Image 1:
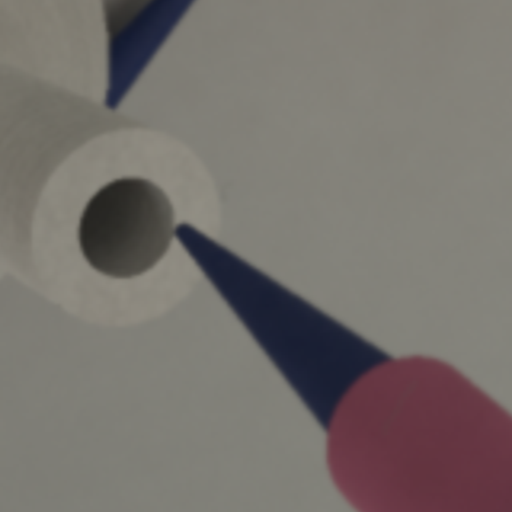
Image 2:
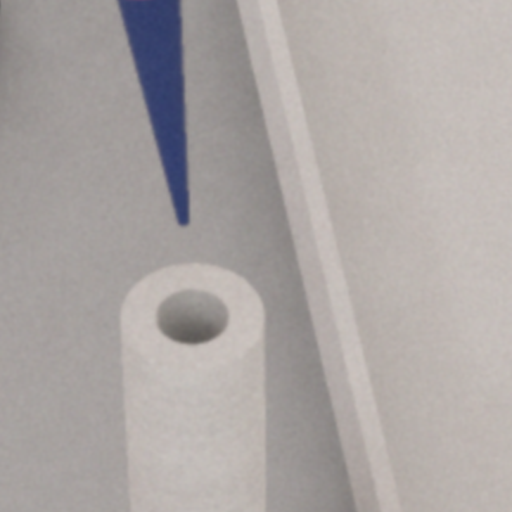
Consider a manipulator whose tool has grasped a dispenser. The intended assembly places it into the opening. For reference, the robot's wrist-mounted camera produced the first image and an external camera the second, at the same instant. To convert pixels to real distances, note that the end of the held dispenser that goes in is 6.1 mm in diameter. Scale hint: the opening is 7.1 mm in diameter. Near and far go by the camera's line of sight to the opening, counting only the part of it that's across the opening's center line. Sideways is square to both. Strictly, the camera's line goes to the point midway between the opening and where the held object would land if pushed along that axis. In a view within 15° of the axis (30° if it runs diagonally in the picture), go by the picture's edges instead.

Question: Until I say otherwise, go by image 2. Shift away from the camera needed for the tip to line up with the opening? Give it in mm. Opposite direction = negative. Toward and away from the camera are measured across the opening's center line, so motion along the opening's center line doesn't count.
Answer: -2.1

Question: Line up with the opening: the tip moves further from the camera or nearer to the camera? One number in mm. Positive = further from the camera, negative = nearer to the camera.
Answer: -2.1

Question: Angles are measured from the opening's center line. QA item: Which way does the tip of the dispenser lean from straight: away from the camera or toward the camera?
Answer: The tip leans 5° away from the camera.

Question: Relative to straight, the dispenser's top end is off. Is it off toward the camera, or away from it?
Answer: toward

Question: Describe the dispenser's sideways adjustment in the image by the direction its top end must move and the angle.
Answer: Right, 4°
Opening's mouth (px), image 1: (127, 227)
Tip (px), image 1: (183, 231)
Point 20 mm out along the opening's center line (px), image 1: (248, 294)
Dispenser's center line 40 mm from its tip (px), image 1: (433, 462)
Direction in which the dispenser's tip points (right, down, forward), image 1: [-0.44, -0.18, 0.88]
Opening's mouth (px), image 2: (192, 316)
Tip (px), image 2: (183, 221)
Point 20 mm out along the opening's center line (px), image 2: (188, 171)
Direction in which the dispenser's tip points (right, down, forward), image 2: [0.05, 0.54, 0.84]
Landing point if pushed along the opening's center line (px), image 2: (186, 300)
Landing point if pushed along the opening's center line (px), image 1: (120, 197)
